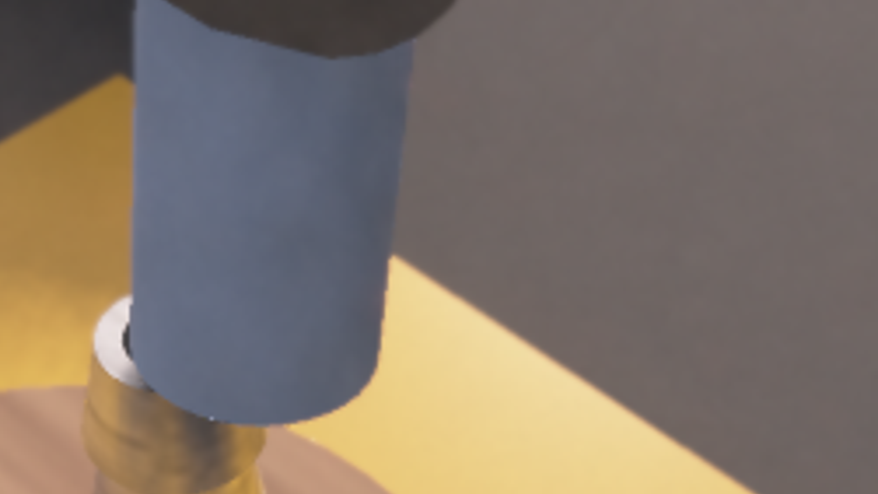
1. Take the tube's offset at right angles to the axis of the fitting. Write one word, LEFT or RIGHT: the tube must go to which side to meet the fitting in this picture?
LEFT

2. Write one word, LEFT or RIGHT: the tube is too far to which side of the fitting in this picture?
RIGHT

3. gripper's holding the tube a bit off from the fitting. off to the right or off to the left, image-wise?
to the right

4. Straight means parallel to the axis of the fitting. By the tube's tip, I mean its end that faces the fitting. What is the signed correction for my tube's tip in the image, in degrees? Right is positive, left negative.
4°

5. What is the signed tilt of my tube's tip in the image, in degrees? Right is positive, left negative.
-4°

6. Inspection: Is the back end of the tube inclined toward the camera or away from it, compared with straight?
The back end is inclined 6° away from the camera.

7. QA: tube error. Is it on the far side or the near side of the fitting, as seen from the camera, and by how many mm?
Near side, 1.9 mm
